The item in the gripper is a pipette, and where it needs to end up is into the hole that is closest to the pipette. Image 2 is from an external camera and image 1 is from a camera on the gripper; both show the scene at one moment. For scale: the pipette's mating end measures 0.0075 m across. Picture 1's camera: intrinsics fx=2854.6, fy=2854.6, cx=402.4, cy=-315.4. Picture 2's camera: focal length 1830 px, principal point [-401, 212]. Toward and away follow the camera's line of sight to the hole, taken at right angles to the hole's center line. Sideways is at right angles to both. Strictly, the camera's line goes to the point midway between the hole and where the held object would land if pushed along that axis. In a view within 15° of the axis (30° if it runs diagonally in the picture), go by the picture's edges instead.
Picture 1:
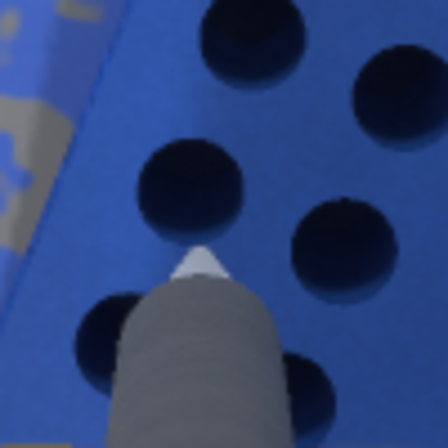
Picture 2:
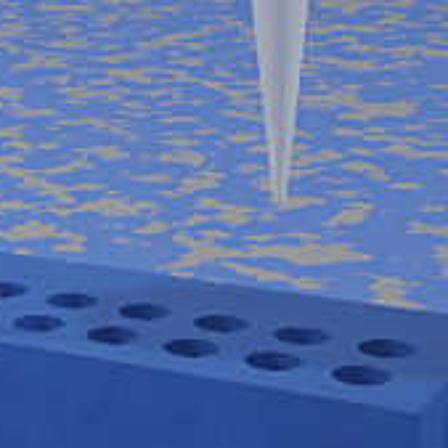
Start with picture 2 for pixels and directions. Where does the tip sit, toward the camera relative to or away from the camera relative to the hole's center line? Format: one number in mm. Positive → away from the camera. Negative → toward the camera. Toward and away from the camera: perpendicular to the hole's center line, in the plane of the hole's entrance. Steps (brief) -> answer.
Tip at [279, 202], hole at [273, 361]
Gap along the axis ≈ 23.4 mm
Pushed straight in, it lands at [274, 359]
Its miss has a component of 2.1 px away from the camera
Scale that way ≈ 2.43 px/mm
Offset = 2.1 / 2.43 = 0.9 mm
Final answer: 0.9

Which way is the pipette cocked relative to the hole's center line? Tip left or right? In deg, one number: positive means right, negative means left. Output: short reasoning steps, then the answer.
Tip at [279, 202]
20 mm back along its center line: [279, 62]
If it were straight, that would be at [283, 62]
The difference has a component of 3.7 px left
At about 7.76 px/mm, that's 3.7 / 7.76 = 0.5 mm
Its back end leans asin(0.5 / 20) = 1° that way, so its tip points right
Final answer: 1
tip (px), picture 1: [200, 257]
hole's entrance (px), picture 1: [190, 191]
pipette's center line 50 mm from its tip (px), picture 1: [199, 437]
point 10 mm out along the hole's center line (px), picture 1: [189, 216]
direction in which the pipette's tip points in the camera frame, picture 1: [-0.07, 0.03, 1.00]
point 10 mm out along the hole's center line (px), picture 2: [275, 295]
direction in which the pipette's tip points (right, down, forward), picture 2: [0.09, 0.96, 0.25]
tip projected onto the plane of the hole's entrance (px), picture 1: [202, 194]
